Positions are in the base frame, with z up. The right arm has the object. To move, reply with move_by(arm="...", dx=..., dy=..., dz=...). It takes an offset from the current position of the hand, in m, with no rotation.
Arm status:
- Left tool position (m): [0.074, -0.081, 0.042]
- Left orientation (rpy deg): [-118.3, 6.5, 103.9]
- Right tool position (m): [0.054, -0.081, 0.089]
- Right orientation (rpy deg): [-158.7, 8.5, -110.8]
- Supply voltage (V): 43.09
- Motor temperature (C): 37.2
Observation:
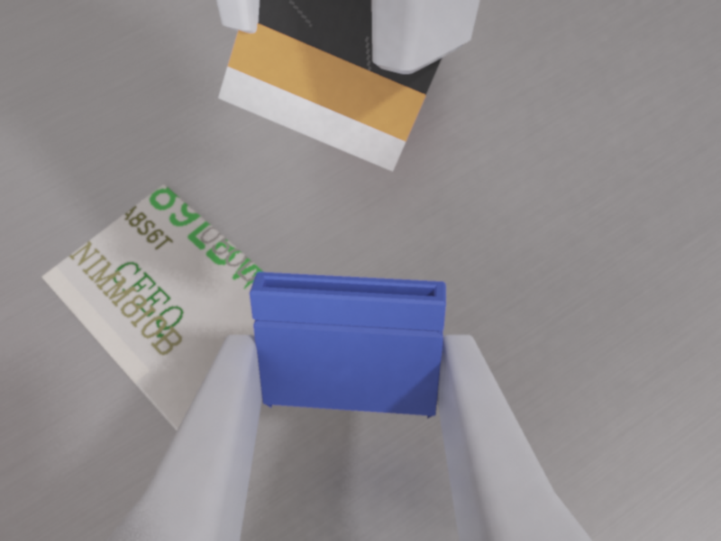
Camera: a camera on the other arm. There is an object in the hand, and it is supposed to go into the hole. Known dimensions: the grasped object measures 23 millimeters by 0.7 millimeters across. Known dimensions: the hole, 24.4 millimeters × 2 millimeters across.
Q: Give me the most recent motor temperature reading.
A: 37.2 C
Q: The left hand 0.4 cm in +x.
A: move_by(arm="left", dx=0.004, dy=0.000, dz=0.000)
